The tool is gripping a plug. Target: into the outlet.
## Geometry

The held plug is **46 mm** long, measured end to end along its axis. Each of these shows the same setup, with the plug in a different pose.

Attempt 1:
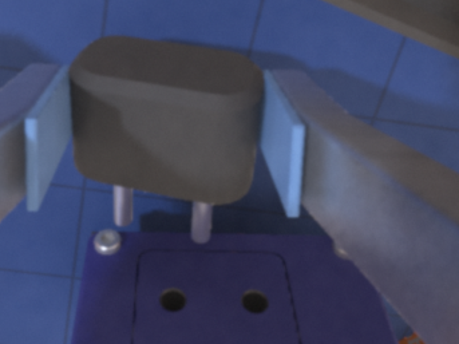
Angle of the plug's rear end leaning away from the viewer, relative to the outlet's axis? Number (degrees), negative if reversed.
-1
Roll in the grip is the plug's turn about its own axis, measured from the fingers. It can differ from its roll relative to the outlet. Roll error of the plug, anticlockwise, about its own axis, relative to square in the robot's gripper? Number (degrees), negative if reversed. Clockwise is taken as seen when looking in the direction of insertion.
-13
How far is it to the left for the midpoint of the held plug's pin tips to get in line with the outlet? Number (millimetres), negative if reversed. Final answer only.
-13.1
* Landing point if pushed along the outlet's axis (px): [160, 263]

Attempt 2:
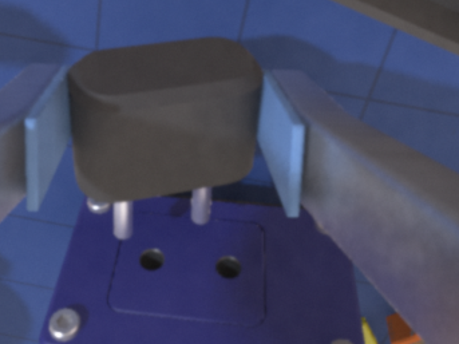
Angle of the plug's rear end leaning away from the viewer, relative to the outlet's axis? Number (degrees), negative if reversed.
+2
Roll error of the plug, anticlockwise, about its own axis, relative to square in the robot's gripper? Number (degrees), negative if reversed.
+15
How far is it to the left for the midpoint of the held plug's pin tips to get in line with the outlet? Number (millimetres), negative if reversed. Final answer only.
-6.6
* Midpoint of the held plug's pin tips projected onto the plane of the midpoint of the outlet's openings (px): [163, 256]

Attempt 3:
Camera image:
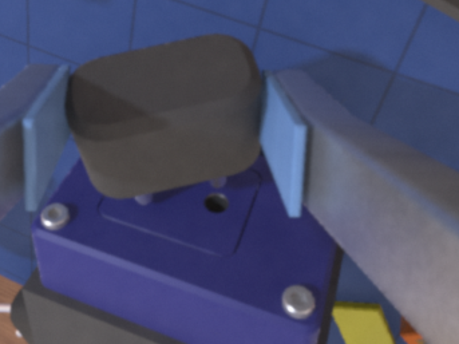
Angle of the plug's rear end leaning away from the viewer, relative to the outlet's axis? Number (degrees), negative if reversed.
-14
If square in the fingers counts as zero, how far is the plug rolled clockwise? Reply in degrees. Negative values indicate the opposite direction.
-12
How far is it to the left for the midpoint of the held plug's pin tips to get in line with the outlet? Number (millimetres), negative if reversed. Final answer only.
-0.1
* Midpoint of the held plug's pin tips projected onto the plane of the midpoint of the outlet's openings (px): [181, 199]
